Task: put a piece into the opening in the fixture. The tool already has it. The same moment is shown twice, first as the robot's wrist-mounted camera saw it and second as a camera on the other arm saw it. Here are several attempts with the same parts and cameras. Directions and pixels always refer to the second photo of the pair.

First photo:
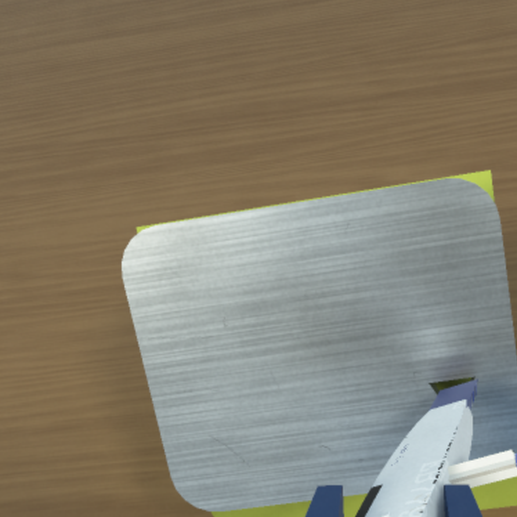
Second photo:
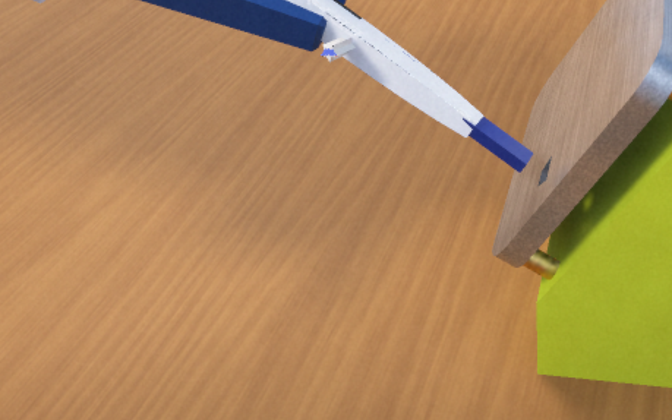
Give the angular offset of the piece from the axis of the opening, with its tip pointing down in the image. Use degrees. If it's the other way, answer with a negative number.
5

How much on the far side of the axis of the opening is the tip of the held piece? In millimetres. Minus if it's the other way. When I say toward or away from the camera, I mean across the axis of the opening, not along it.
-2

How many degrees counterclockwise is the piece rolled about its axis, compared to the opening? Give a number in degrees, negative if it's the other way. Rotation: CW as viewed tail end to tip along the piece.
12

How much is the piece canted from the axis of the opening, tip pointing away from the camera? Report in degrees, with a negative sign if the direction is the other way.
-9
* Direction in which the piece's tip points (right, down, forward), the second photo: [0.81, 0.59, 0.03]
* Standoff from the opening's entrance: 5 mm

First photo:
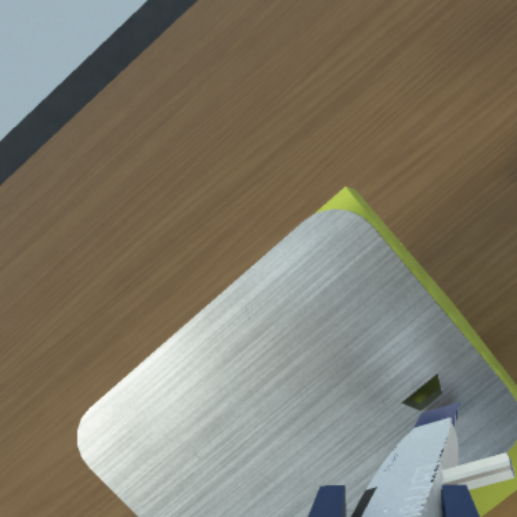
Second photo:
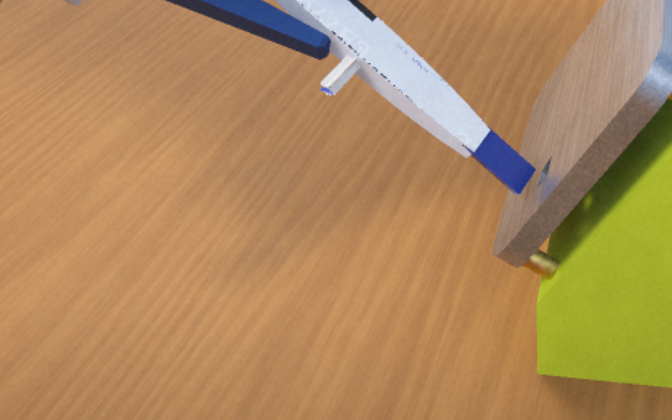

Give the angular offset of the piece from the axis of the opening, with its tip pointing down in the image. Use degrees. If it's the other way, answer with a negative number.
10

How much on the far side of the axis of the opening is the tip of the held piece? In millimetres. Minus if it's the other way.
2

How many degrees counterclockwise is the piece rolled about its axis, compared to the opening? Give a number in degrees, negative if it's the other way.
-21
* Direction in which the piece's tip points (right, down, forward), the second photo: [0.74, 0.65, 0.19]
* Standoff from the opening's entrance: 2 mm

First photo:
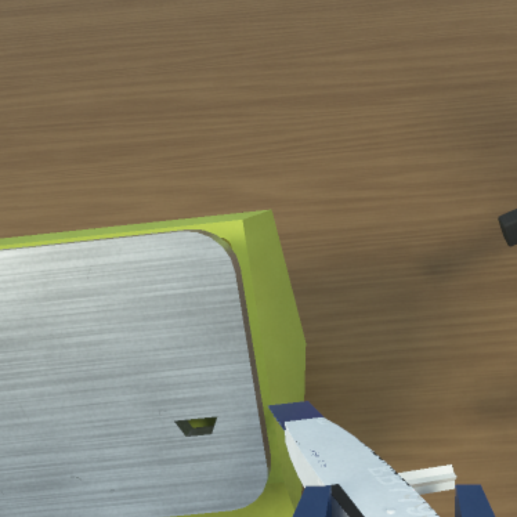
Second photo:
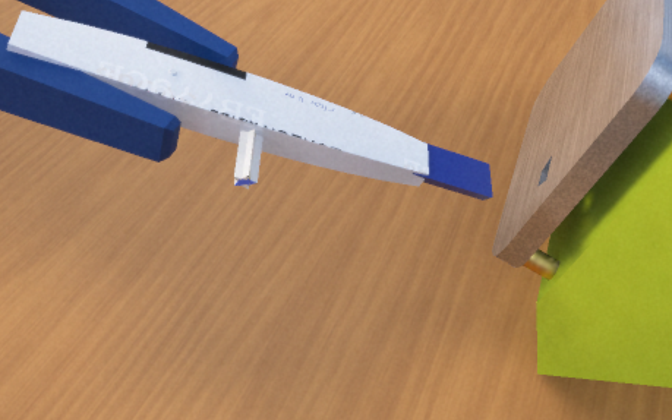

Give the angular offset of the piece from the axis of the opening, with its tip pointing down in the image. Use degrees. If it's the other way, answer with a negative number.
-11

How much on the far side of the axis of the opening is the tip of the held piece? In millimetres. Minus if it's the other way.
-23

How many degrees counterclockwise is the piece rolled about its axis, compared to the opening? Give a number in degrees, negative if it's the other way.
-6

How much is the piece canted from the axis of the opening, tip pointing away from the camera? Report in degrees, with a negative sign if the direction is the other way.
18
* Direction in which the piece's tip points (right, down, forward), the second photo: [0.83, 0.28, 0.48]
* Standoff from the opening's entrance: 13 mm

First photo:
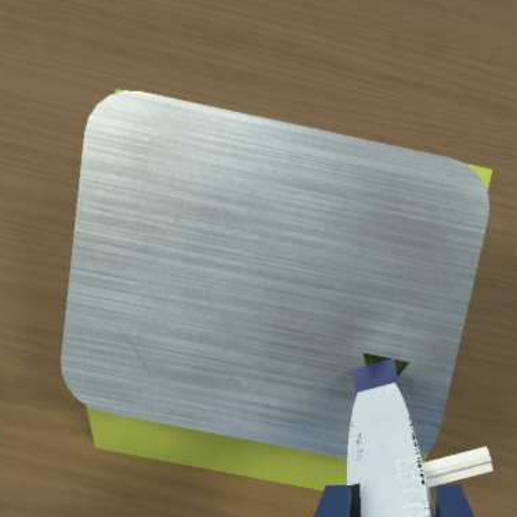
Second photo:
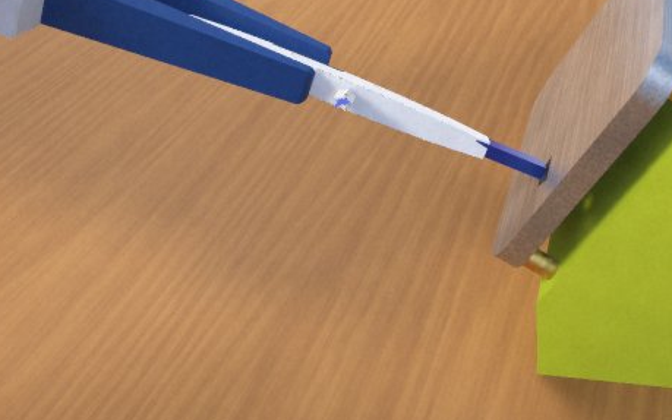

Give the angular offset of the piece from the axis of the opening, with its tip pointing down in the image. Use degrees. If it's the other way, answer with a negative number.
-9

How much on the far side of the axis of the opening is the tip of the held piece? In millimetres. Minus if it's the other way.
2

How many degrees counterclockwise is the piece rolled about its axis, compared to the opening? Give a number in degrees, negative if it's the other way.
26
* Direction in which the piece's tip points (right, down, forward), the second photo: [0.91, 0.37, 0.20]
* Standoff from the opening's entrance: 0 mm
